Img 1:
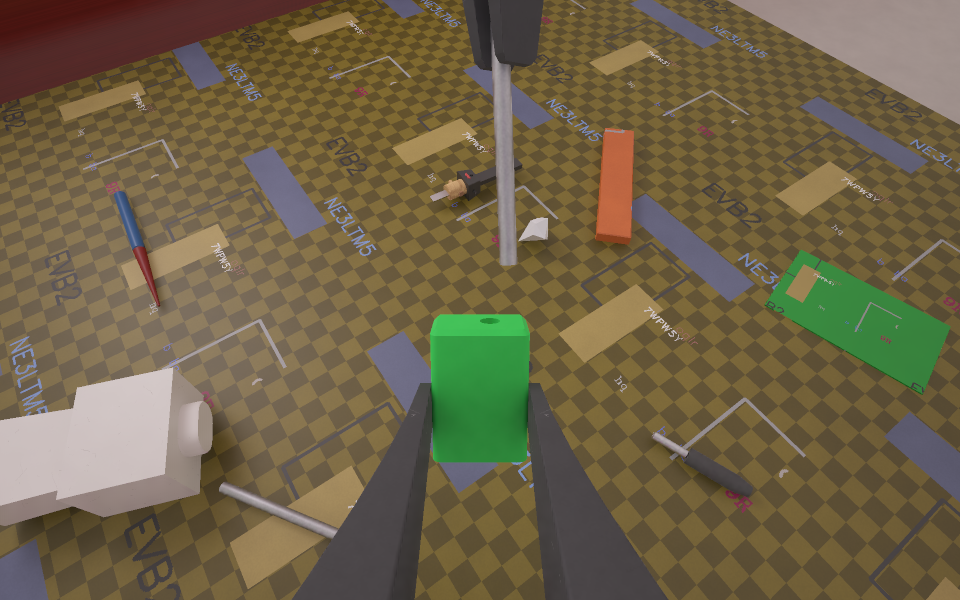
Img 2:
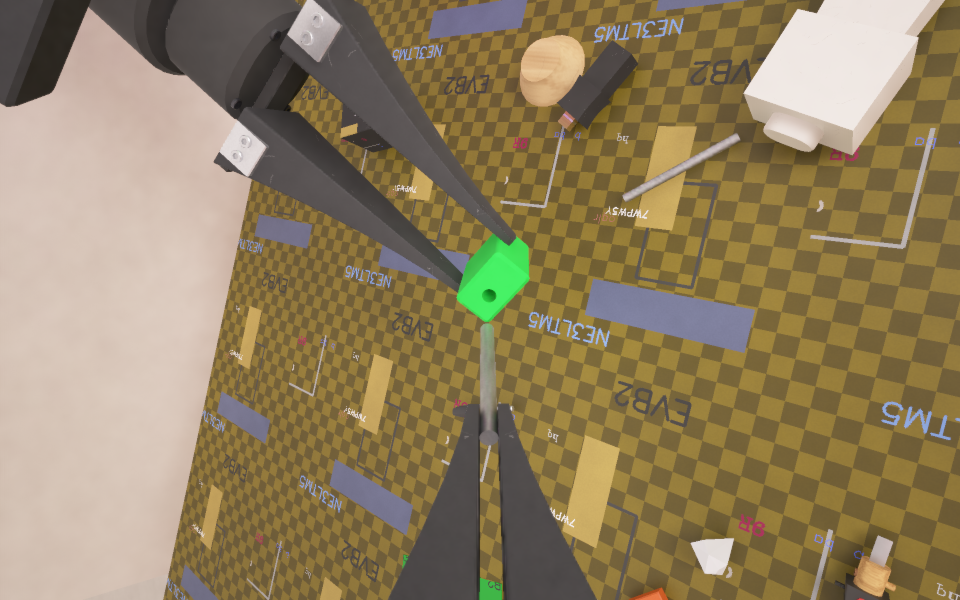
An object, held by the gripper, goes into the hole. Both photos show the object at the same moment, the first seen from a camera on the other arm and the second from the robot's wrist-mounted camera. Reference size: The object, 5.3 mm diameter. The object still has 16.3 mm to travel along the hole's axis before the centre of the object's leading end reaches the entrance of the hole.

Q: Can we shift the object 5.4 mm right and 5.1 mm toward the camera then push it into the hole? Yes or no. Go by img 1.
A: No. That move goes the wrong way. Swing the object's tail end 3° right and 3° toward the camera, pivoting on its tip. Shift the object 5.4 mm left and 5.1 mm toward the camera. Then guide it straight in.
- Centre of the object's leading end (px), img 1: (508, 264)
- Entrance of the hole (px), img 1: (489, 320)
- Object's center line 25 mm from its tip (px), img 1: (505, 179)
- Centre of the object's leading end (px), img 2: (487, 329)
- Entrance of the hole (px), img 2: (489, 295)
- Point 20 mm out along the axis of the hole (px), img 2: (486, 316)
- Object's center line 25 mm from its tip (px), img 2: (487, 361)
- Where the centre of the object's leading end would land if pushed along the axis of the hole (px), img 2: (489, 311)
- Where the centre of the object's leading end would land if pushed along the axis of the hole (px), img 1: (507, 316)
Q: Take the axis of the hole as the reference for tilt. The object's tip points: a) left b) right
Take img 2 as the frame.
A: a
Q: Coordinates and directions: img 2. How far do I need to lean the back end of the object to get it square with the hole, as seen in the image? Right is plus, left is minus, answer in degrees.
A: -4°
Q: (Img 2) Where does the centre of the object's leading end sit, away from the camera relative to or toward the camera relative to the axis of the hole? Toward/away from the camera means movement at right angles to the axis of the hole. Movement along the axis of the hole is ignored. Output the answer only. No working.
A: Away
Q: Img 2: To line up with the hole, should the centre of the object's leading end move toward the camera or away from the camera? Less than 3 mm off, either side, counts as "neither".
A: Toward
